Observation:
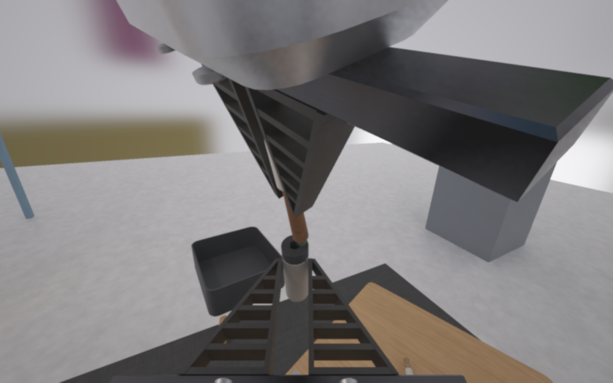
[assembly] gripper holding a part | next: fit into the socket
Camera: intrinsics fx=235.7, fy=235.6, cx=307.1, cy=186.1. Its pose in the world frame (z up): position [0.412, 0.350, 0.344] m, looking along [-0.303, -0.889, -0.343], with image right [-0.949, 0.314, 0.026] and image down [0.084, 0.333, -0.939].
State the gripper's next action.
Tilt the part's rear end 6° right and 9° away from the camera, pivoting on its tip. Shift the part 3.4 mm left. Then slide it straight in.
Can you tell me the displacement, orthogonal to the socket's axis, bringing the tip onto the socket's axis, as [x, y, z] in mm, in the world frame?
[3.3, -0.6, -0.2]
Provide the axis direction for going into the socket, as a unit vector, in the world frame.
[-0.12, -0.28, -0.95]
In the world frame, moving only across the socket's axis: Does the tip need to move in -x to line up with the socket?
No
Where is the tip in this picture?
(302, 241)
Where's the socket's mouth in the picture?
(294, 244)
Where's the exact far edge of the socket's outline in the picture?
(294, 240)
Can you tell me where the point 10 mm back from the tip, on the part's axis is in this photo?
(299, 229)
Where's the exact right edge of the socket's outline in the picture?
(300, 244)
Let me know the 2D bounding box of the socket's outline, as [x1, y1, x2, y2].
[289, 240, 300, 249]
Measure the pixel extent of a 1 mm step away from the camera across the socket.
1.7
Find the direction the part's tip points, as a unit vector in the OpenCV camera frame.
[0.10, 0.68, 0.73]
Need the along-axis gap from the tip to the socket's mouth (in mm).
1.5
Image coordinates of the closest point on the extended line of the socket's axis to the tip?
(294, 242)
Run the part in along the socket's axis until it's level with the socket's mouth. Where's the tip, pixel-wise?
(302, 243)
